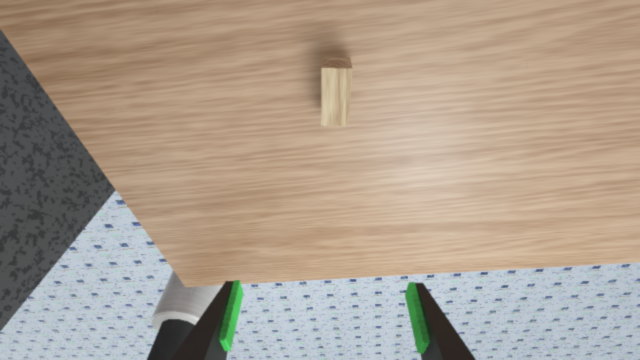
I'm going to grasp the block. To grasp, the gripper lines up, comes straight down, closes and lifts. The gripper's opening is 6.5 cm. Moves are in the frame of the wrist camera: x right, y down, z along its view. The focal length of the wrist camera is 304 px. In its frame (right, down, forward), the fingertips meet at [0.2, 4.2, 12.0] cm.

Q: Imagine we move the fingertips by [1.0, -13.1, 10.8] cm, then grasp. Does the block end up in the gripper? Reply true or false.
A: true

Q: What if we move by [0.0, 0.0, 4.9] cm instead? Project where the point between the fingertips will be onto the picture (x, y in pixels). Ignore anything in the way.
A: [322, 255]

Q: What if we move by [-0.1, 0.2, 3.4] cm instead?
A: [320, 268]

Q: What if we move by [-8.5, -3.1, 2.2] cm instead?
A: [141, 204]

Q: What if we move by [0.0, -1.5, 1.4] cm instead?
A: [323, 242]

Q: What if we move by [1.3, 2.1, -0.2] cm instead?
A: [357, 343]

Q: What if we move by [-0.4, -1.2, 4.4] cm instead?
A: [315, 236]
